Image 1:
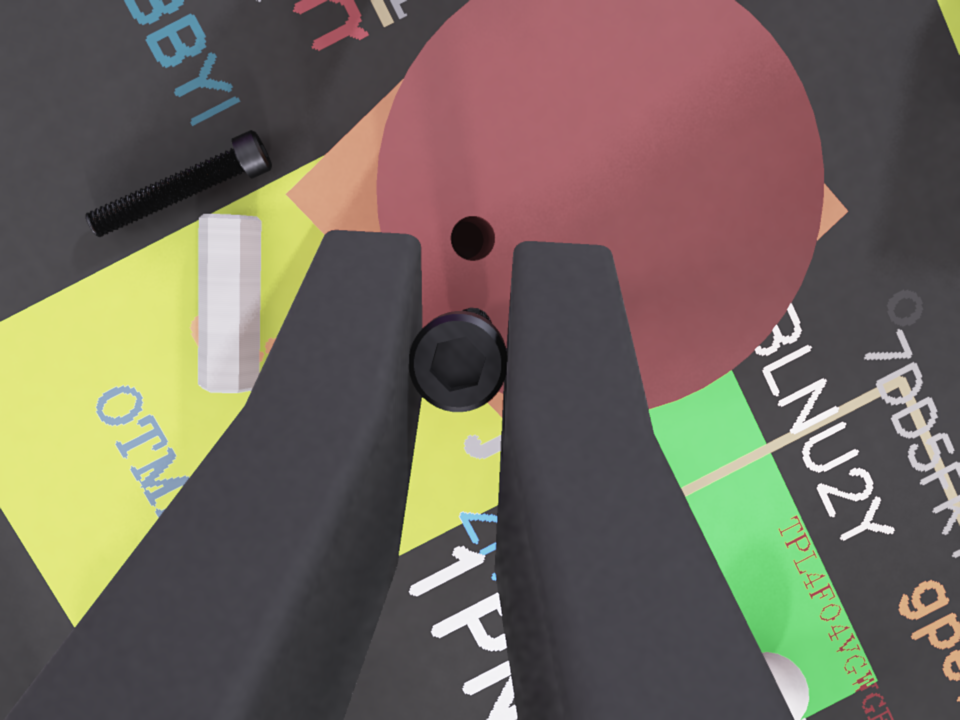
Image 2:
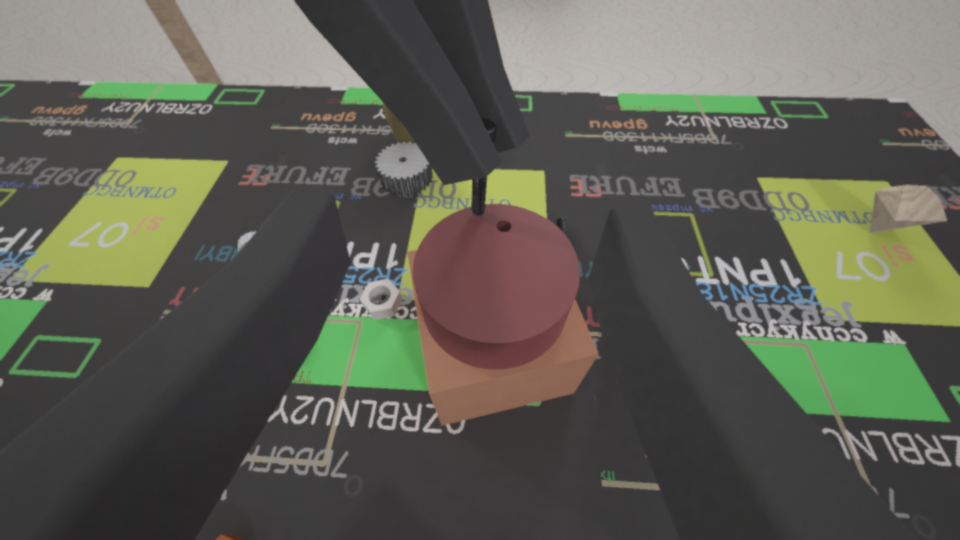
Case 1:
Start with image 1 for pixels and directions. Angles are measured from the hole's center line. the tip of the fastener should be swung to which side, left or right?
left

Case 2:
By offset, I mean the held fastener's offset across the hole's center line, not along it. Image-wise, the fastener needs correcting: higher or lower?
Higher

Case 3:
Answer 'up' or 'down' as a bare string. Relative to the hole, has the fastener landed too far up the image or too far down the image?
down
